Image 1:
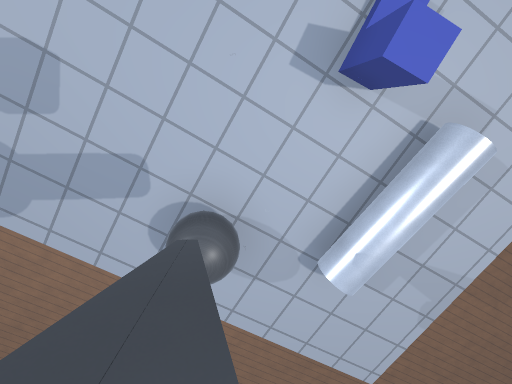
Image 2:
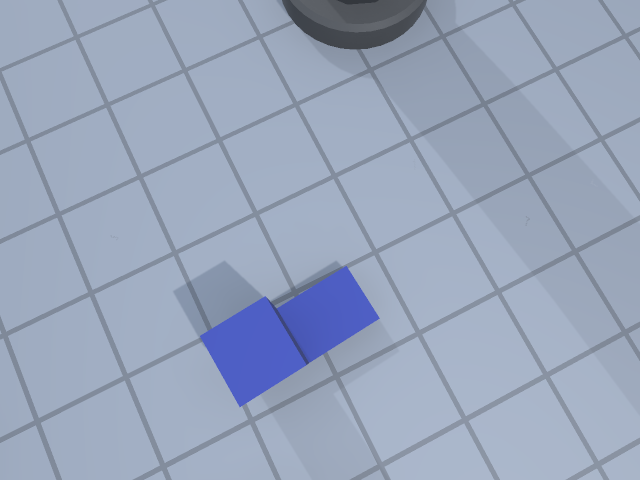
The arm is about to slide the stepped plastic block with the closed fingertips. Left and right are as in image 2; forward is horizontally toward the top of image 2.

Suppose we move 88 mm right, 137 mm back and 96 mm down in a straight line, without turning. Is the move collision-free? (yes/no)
no
